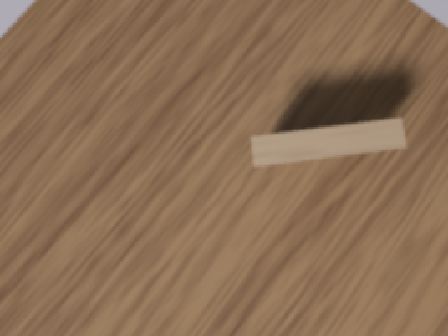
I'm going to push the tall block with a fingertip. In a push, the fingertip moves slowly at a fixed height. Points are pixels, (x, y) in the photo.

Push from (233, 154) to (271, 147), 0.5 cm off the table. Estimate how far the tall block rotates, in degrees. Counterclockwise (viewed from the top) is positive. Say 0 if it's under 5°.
0
